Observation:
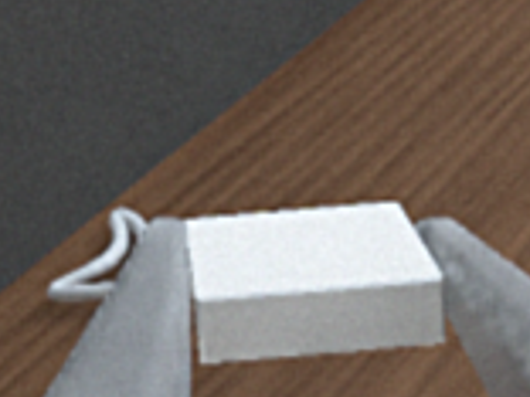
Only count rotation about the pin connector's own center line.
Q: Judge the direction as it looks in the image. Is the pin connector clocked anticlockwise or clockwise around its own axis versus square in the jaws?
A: anticlockwise
